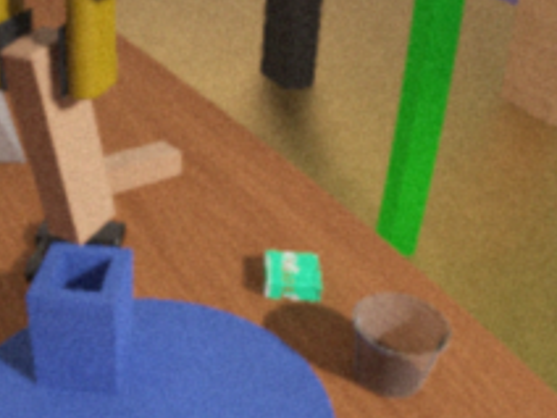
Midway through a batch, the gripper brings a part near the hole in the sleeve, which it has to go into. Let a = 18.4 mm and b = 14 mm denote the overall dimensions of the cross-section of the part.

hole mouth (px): (81, 271)
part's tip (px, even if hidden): (83, 225)
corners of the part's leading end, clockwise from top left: (54, 234), (85, 206), (112, 216), (80, 245)
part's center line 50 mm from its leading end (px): (50, 96)
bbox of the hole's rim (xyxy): [47, 251, 113, 292]
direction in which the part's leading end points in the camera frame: [0.12, 0.71, 0.70]
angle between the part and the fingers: 12°
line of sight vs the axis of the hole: 56°
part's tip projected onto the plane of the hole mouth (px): (85, 262)
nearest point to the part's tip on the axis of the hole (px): (79, 234)

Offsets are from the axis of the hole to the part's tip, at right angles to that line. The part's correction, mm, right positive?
-1.5 mm

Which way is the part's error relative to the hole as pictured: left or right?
Right

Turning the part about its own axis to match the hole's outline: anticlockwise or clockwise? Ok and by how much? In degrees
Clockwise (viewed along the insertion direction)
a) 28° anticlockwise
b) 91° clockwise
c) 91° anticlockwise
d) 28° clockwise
a

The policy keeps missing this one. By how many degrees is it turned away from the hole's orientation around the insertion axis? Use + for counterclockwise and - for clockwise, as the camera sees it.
-28°

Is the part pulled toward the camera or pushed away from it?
pushed

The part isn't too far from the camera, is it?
Yes, it is.

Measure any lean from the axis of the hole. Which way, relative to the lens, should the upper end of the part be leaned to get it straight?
Away from the lens

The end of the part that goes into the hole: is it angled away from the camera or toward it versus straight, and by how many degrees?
Away from the camera, 8°

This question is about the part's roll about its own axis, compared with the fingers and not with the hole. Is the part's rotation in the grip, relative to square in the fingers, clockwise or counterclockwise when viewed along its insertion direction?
Clockwise
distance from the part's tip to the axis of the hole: 5.9 mm
